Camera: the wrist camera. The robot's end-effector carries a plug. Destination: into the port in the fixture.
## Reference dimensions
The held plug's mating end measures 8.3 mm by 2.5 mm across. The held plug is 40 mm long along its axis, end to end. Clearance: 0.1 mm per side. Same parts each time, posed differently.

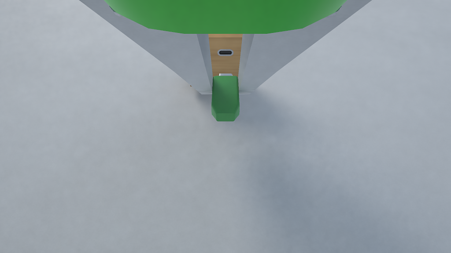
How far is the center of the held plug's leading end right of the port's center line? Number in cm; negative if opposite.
0.00
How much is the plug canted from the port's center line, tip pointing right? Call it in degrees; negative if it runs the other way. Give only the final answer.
0
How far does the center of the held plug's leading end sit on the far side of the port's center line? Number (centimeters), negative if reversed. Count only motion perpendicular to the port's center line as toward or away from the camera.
0.00
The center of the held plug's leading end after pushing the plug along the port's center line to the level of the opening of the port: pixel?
[225, 52]
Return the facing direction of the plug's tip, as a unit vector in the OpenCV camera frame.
[0.00, -0.66, 0.75]

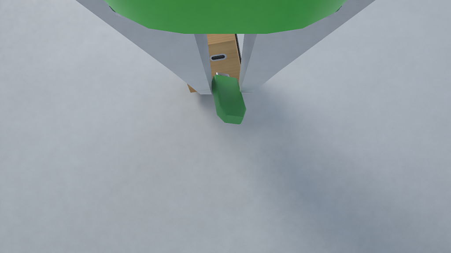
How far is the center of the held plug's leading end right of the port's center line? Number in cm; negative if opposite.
0.21
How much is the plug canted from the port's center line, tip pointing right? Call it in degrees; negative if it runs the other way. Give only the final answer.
-7
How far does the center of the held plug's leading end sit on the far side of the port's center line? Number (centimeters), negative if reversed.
-0.04
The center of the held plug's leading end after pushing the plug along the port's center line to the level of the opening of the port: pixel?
[221, 56]
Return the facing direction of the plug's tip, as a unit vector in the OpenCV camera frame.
[-0.15, -0.70, 0.70]

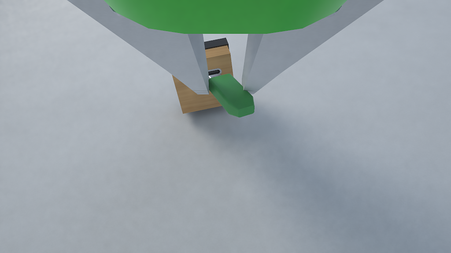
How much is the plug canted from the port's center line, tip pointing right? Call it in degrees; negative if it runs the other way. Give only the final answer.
-16
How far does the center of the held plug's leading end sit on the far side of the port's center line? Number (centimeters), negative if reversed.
-0.37
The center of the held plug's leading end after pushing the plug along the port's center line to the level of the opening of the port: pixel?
[212, 67]
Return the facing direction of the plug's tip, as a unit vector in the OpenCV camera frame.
[-0.43, -0.57, 0.70]
